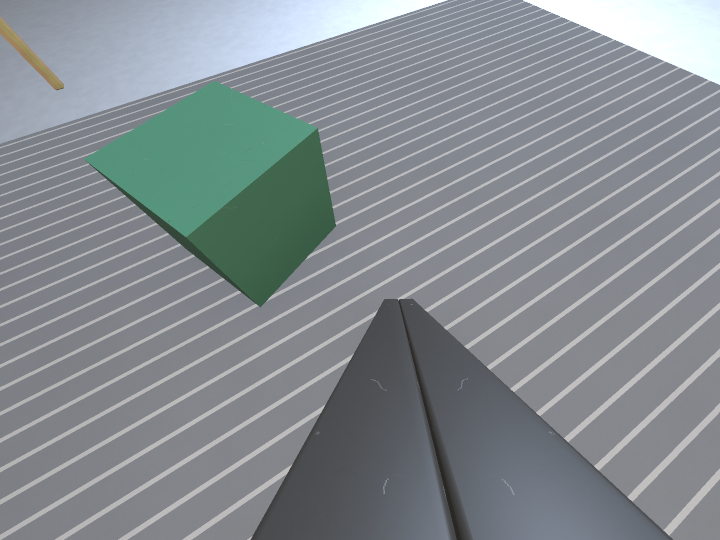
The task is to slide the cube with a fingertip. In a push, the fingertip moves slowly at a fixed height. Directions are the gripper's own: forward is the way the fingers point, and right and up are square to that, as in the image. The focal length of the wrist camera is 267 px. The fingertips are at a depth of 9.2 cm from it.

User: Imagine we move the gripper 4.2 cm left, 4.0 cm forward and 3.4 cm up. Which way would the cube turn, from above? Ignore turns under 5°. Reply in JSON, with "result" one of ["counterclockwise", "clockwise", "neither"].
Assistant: {"result": "counterclockwise"}

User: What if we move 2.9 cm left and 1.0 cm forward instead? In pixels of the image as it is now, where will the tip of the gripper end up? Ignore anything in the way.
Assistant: (318, 304)

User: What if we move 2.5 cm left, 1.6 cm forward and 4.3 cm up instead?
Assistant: (322, 185)

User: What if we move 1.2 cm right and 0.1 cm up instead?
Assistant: (431, 315)
